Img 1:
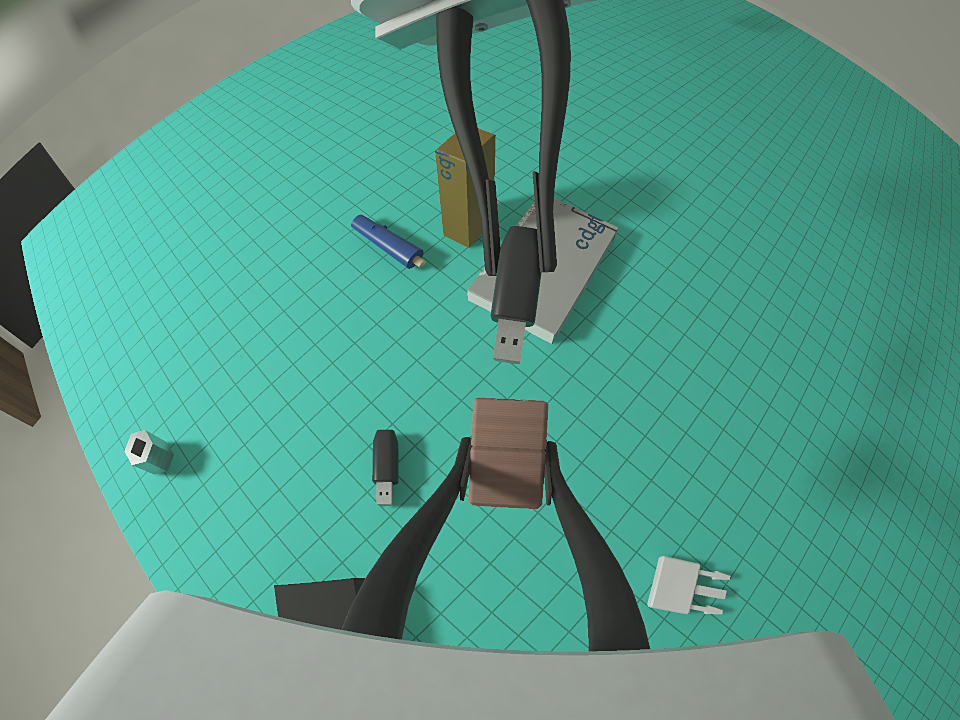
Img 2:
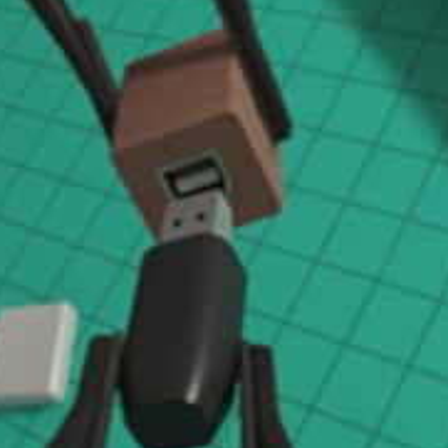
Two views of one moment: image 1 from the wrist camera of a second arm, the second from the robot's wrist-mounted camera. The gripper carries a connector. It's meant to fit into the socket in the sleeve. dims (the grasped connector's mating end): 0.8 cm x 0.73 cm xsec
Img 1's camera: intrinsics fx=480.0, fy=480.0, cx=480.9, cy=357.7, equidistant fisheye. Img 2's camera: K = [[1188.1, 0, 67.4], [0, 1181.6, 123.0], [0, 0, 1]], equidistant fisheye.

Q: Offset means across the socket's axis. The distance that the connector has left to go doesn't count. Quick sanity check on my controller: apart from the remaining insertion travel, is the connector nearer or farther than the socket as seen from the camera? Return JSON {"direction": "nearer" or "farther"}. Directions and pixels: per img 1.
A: {"direction": "nearer"}
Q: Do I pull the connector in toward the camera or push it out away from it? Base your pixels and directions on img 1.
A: Push it out away from the camera, 1.3 mm.
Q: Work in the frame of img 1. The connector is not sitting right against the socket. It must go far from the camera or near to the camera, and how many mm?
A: Far from the camera, by 1.3 mm.
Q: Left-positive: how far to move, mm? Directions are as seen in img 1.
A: -1.9 mm
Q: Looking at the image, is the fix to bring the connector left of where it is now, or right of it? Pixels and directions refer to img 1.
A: The fix is to bring it right.
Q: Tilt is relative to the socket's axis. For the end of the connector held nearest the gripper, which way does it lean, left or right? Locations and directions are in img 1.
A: right
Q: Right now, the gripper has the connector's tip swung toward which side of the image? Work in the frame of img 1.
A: Left
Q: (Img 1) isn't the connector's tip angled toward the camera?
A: yes
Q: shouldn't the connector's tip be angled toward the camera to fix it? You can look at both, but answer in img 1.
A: no
